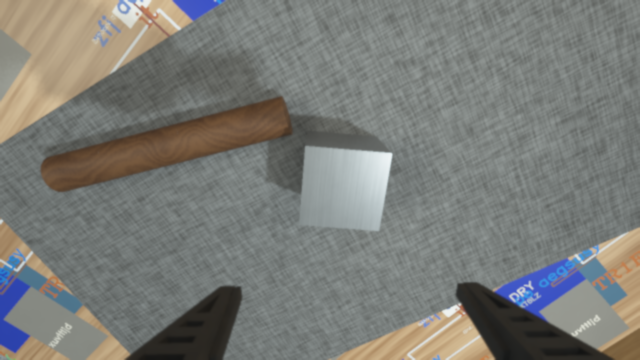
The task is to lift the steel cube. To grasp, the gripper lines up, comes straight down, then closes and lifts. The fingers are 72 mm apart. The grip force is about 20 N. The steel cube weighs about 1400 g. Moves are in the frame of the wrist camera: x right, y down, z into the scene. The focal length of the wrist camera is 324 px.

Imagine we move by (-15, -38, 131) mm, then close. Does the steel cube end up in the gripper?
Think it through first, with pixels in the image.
Open fingertips: (264, 178) and (361, 177)
Their height above the table: 31 mm
Way in: a finger hits the steel cube at (369, 186).
Answer: No

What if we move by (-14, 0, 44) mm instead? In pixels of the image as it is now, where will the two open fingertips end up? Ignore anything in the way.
(233, 259) and (386, 257)

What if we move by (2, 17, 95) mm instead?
(281, 266) and (395, 265)

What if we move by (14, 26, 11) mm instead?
(287, 351) and (481, 348)
